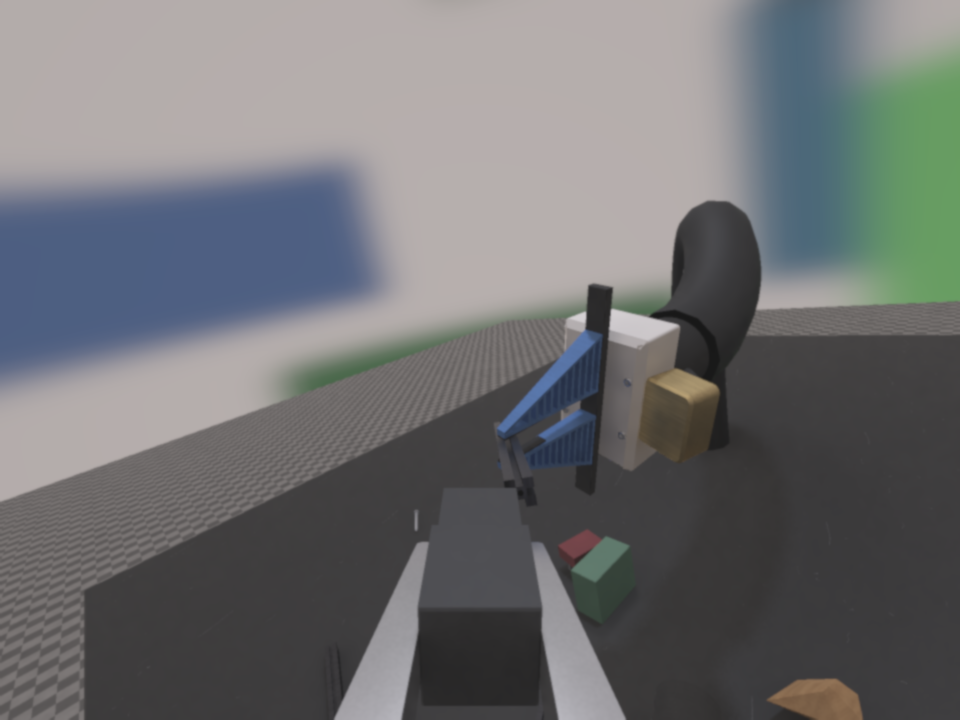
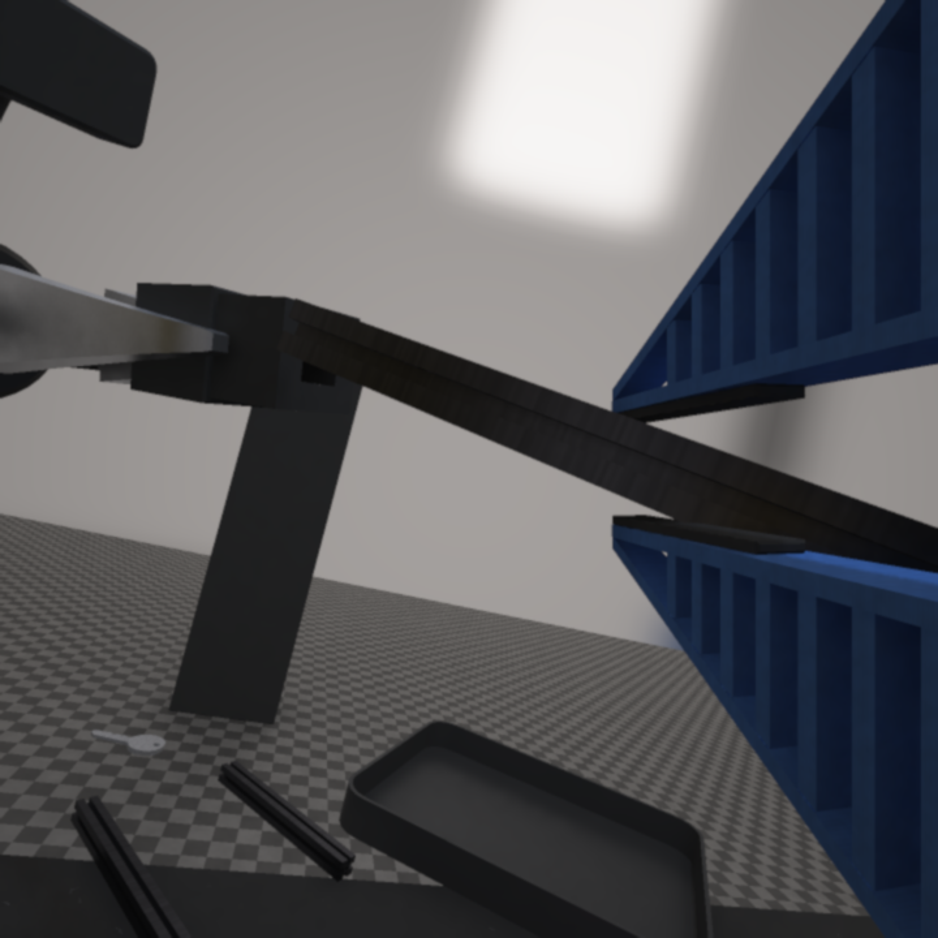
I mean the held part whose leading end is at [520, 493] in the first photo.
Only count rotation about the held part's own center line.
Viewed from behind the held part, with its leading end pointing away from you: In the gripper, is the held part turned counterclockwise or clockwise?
clockwise
